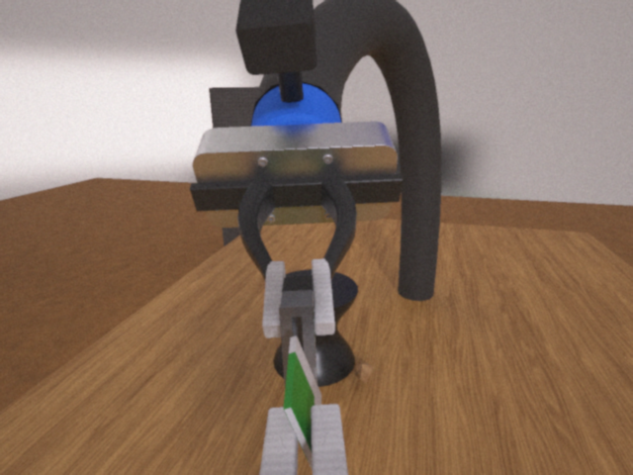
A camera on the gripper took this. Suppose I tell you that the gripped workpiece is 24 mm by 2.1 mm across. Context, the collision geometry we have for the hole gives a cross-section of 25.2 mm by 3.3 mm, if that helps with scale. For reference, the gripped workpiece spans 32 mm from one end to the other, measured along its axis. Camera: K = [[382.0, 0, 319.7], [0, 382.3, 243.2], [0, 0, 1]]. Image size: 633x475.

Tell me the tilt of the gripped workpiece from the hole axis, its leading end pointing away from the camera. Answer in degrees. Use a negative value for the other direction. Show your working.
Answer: Leading end at x=306, y=366
30 mm back along its center line: x=304, y=438
If it were straight, that would be at x=305, y=433
The difference has a component of 4.9 px further from the camera
At about 3.29 px/mm, that's 4.9 / 3.29 = 1.5 mm
Its back end leans asin(1.5 / 30) = 3° that way, so its leading end points nearer to the camera
Answer: -3

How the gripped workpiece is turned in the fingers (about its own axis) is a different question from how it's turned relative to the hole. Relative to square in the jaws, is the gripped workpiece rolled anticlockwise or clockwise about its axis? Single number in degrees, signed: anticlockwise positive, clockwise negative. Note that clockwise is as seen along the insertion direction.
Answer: +17

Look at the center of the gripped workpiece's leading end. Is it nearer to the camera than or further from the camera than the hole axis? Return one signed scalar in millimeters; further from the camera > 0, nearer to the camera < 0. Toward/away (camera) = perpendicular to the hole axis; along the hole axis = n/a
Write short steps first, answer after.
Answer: Leading end at x=306, y=366, hole at x=298, y=349
Gap along the axis ≈ 10.9 mm
Pushed straight in, it lands at x=306, y=349
Its miss has a component of 0.9 px nearer to the camera
Scale that way ≈ 2.51 px/mm
Offset = 0.9 / 2.51 = 0.4 mm
Answer: -0.4

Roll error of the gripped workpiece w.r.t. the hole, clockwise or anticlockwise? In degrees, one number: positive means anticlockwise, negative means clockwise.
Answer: +17
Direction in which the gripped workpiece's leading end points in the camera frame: [-0.02, -0.31, 0.95]
